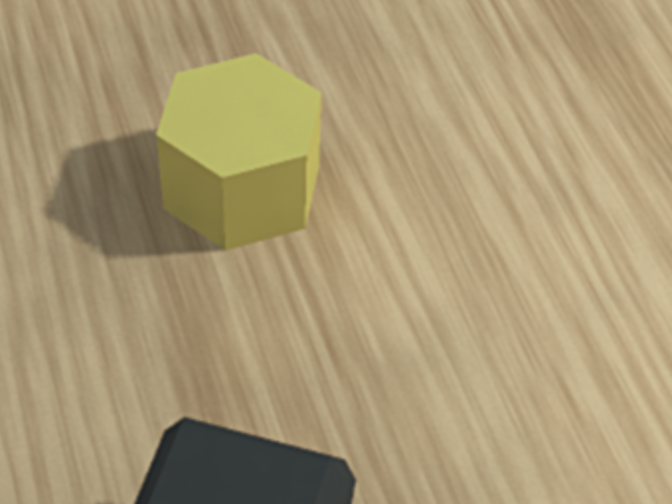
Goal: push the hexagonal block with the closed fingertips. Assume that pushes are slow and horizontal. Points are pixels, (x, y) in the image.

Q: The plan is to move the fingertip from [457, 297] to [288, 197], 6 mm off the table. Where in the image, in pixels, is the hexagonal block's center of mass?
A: [241, 151]

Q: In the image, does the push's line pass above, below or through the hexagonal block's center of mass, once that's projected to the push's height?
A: Through it

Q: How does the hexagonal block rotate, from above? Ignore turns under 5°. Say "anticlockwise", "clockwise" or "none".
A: none
